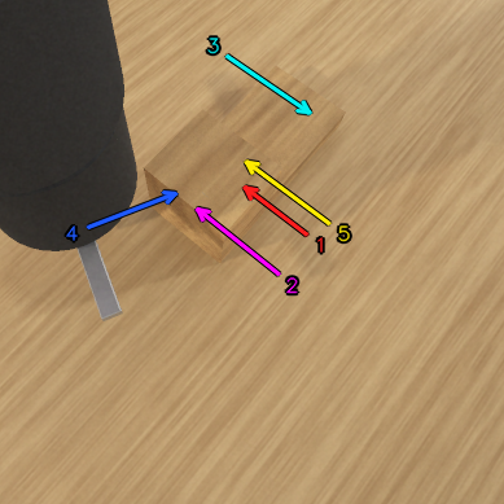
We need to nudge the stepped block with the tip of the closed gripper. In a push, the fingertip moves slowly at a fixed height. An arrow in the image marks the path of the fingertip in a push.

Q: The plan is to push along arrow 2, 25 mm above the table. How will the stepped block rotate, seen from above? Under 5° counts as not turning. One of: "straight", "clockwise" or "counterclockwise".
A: clockwise
